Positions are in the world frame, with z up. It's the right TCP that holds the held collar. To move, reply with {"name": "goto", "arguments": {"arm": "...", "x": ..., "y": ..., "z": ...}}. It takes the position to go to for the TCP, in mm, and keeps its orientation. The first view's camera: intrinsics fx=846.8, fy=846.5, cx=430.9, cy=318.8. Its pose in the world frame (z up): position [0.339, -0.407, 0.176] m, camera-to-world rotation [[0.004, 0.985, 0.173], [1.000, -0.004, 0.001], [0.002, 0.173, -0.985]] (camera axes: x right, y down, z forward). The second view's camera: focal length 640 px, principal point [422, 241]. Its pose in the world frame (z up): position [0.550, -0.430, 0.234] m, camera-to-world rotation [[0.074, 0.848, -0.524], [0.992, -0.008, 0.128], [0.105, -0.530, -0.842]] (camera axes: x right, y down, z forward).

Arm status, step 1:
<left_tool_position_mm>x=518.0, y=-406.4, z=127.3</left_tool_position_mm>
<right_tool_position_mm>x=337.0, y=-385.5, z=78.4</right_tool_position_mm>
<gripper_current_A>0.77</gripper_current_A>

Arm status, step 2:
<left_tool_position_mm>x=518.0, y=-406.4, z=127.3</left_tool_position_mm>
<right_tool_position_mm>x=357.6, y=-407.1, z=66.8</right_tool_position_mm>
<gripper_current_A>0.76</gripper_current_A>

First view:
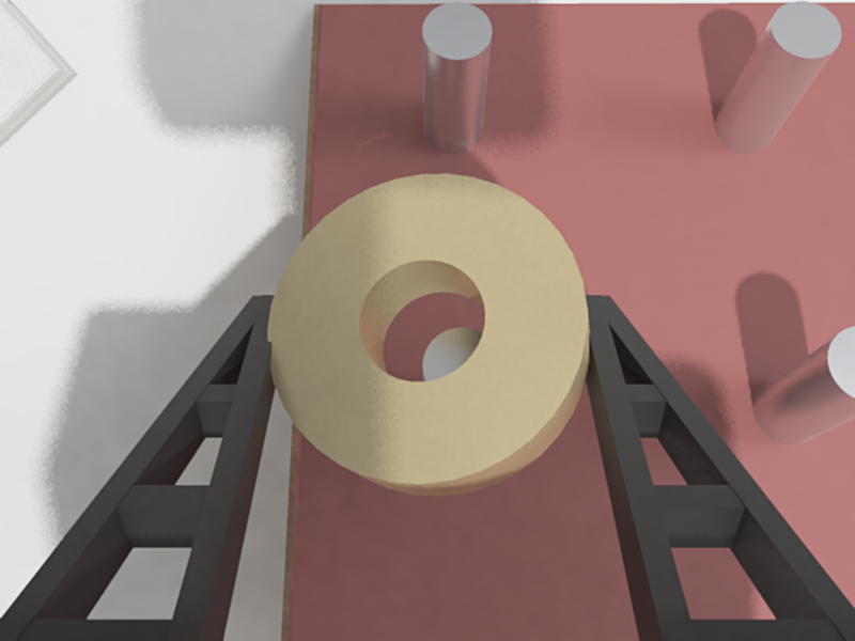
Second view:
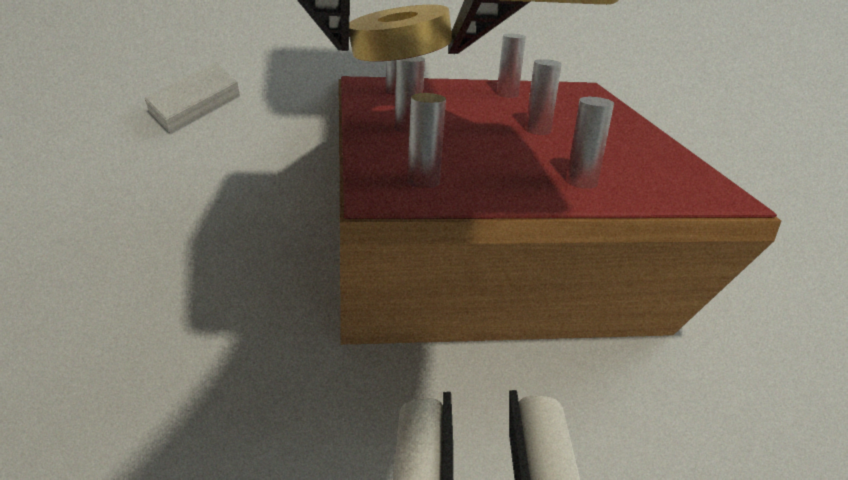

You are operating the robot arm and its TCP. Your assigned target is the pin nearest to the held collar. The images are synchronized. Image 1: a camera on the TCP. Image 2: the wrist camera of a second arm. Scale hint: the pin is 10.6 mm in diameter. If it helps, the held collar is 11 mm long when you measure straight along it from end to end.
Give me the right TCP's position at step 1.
x=337.0, y=-385.5, z=78.4
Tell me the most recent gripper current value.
0.76 A
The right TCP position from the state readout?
x=357.6, y=-407.1, z=66.8
